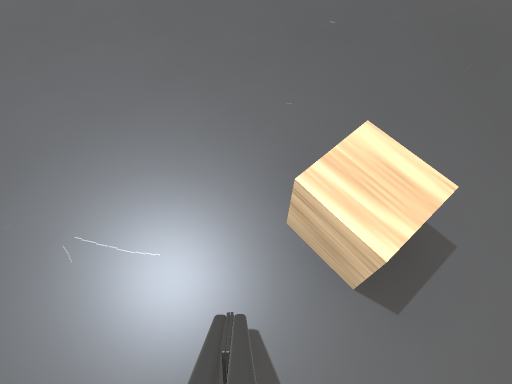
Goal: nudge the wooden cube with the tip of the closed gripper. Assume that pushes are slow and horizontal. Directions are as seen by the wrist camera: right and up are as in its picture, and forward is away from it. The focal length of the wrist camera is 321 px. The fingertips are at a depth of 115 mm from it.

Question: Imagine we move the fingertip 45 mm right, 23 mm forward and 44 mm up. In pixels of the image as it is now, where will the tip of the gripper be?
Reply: (340, 206)

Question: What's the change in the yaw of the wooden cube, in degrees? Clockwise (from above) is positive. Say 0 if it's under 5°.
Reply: 30
